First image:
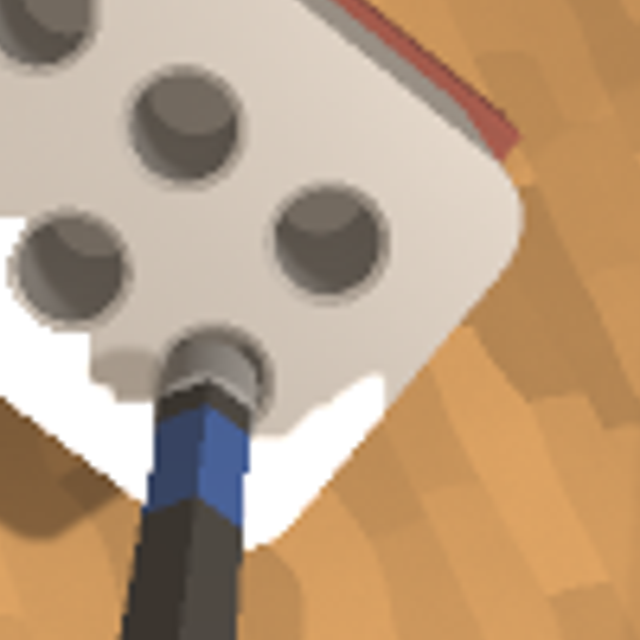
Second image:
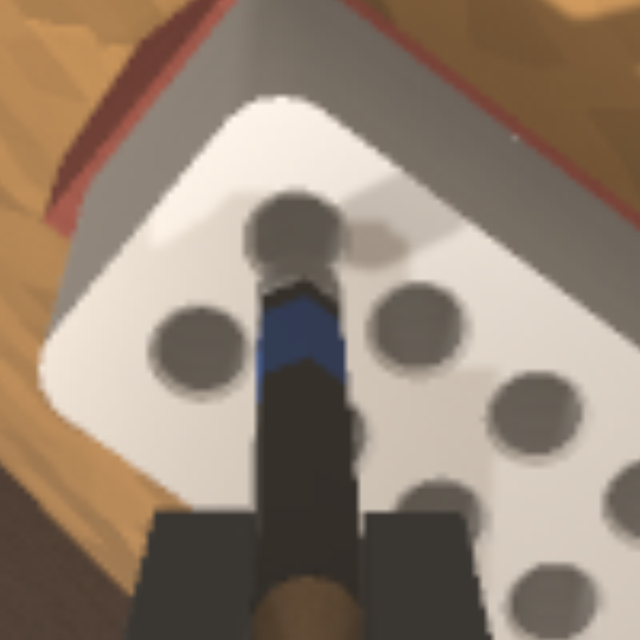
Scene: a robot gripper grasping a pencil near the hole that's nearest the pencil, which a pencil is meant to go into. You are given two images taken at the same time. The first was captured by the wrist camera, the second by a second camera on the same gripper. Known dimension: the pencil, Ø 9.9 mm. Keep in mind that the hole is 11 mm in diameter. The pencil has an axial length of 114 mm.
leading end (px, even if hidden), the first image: x=208, y=385
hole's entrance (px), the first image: x=213, y=383
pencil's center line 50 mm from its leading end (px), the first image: x=181, y=605
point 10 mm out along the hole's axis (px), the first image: x=210, y=407
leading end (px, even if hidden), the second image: x=298, y=292
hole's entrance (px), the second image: x=297, y=240
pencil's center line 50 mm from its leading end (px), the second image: x=302, y=440
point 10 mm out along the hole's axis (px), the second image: x=296, y=272
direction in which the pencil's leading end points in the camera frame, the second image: [0.01, -0.23, 0.97]
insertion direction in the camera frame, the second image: [0.03, -0.34, 0.94]
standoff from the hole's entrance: 10 mm
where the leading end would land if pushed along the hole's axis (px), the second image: x=299, y=258
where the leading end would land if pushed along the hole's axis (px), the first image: x=211, y=362
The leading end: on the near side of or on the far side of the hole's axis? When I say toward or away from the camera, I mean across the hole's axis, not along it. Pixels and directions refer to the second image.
far side
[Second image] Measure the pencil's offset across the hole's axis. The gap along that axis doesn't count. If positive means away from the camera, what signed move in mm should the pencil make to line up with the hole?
-2 mm
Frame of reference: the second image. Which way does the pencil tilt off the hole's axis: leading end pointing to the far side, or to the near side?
far side
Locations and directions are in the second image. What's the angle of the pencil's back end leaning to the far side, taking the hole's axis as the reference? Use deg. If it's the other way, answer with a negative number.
-7
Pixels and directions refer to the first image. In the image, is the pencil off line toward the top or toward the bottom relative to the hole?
Toward the top
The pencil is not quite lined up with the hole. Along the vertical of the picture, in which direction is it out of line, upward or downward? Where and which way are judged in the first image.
Upward
